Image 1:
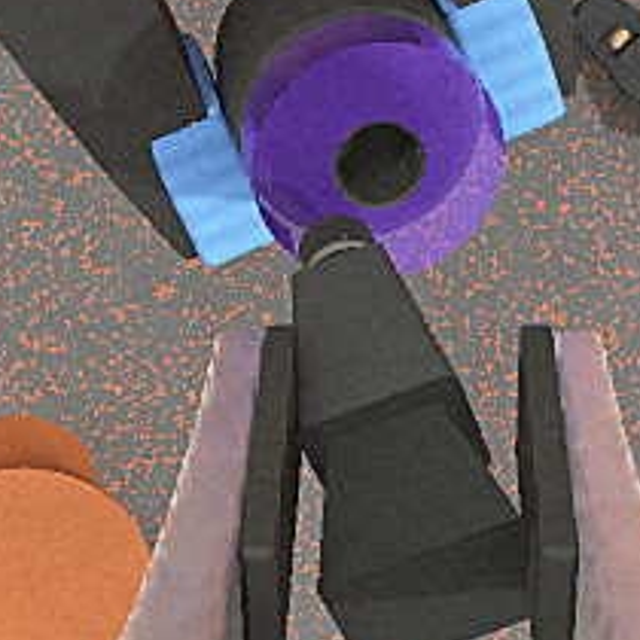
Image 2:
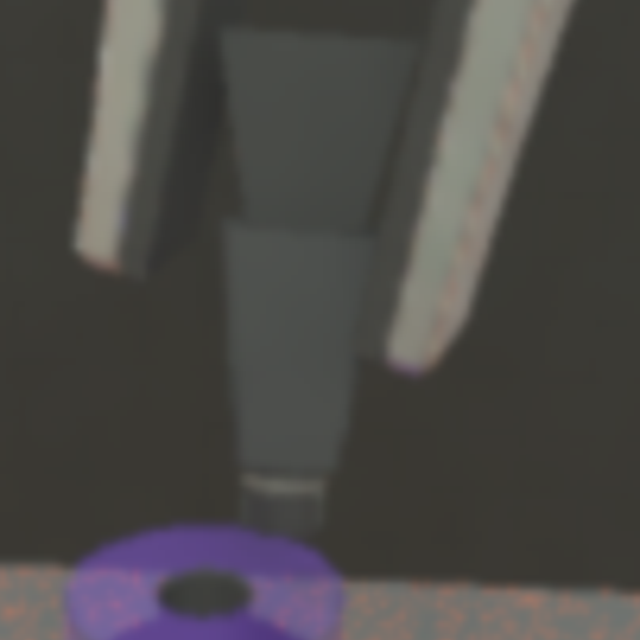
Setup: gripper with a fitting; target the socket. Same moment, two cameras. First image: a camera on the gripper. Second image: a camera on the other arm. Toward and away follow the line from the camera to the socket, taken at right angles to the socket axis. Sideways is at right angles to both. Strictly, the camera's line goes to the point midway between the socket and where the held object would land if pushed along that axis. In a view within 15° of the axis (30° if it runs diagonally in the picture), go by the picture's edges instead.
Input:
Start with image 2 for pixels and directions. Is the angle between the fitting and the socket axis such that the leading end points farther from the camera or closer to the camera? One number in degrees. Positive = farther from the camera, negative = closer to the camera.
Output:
-15
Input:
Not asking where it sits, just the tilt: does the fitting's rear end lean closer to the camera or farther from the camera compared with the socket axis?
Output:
farther
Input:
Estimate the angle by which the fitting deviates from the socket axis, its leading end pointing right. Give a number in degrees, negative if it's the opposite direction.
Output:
-4
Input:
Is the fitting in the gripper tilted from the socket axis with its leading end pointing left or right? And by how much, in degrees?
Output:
4° left
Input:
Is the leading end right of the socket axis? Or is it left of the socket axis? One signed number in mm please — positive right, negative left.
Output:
5.5
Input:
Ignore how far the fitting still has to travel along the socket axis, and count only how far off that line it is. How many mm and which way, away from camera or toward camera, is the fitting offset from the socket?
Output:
2.5 mm away from the camera.
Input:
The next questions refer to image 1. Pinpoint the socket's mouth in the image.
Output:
[379, 165]
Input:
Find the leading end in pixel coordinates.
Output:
[334, 240]
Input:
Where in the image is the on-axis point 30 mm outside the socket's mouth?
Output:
[468, 353]
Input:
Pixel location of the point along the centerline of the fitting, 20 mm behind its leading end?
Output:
[391, 430]
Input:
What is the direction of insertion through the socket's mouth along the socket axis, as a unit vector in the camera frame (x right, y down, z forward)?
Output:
[-0.20, -0.51, 0.83]
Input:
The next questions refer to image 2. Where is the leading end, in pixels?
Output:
[280, 530]
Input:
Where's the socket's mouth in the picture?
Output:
[205, 592]
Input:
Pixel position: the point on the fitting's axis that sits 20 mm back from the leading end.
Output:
[300, 253]
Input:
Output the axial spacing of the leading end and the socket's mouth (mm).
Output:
3.7
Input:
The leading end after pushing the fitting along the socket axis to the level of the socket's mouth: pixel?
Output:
[280, 575]
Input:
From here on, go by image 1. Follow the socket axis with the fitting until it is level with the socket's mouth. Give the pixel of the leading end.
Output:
[326, 220]
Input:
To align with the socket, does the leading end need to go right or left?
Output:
right
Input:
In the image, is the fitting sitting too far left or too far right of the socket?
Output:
Left
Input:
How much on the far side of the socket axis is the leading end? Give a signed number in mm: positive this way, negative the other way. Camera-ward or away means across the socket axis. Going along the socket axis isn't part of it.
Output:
2.5
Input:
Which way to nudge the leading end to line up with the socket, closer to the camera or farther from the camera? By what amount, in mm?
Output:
2.5 mm closer
